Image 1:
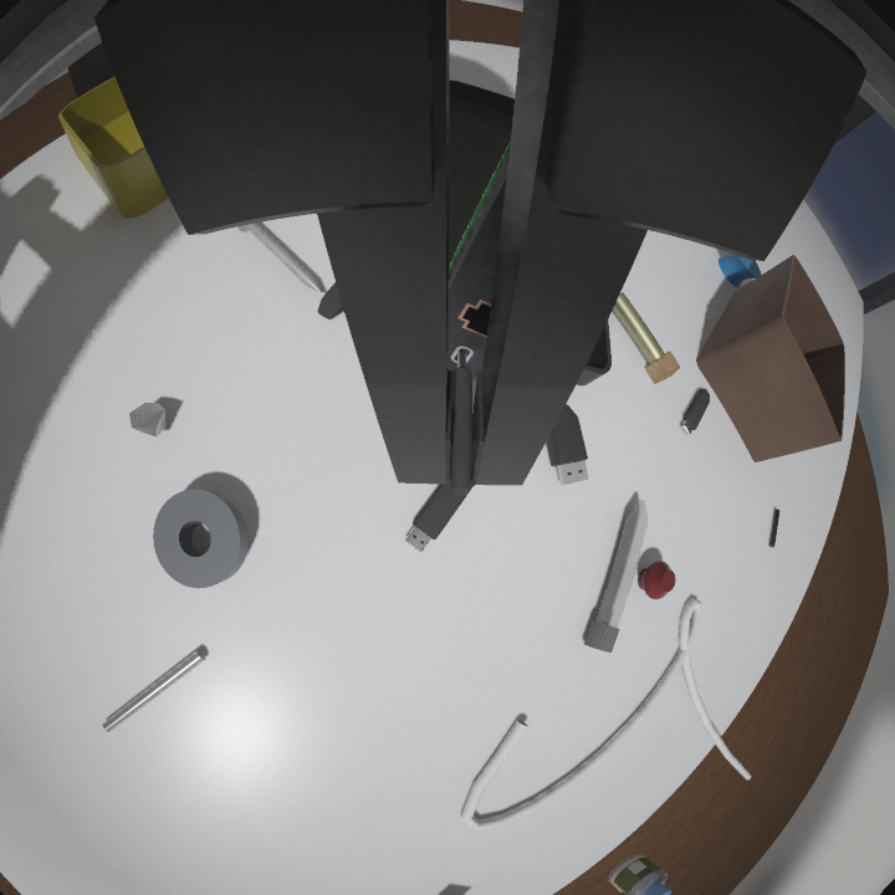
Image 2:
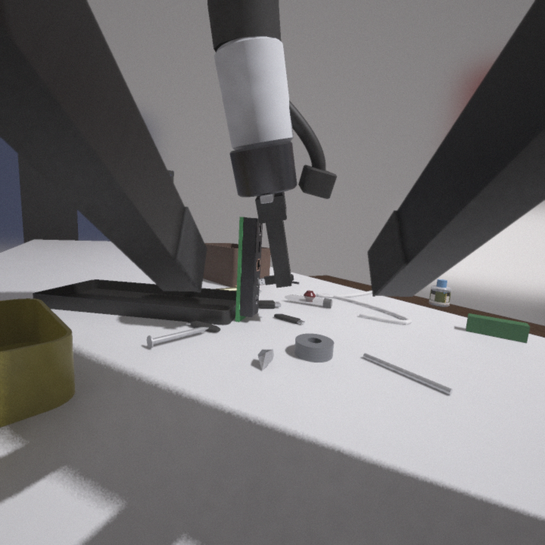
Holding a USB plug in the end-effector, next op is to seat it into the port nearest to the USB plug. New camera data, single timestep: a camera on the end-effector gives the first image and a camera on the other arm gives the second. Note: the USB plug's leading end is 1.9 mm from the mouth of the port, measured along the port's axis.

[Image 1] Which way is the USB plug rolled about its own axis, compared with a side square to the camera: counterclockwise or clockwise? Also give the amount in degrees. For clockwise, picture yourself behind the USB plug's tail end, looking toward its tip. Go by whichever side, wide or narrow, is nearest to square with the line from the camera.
2 degrees clockwise
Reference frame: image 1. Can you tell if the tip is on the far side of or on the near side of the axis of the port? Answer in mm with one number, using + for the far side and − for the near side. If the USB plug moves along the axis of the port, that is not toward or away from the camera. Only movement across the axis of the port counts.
-1
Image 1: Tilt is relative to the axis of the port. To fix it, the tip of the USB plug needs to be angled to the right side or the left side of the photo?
It needs to be angled to the right side.
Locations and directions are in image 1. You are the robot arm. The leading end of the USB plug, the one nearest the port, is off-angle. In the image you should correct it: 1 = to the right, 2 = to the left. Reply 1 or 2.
1
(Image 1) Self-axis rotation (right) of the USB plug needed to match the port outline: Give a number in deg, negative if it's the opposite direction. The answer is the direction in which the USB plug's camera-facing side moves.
17
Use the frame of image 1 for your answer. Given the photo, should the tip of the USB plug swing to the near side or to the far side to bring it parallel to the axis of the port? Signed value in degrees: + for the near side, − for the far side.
9
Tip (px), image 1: x=461, y=359
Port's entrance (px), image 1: x=461, y=355
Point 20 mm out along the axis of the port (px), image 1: x=444, y=413
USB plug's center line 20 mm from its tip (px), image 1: x=461, y=417
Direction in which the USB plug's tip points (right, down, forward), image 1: [0.03, -0.92, 0.40]
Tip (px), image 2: x=259, y=281
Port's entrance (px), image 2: x=257, y=282
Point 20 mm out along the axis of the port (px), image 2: x=273, y=284
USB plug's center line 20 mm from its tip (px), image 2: x=275, y=279
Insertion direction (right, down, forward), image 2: [-0.96, -0.10, 0.27]
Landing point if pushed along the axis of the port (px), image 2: x=257, y=281
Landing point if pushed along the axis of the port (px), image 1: x=463, y=353
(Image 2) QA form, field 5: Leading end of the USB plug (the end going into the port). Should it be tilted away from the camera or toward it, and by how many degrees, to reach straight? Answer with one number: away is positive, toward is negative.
9°
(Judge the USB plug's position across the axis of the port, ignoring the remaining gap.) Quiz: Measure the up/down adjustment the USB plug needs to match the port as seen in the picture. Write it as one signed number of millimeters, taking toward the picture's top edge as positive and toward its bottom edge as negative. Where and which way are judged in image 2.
-1 mm
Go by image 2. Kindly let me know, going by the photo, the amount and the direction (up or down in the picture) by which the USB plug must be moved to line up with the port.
Down, 1 mm
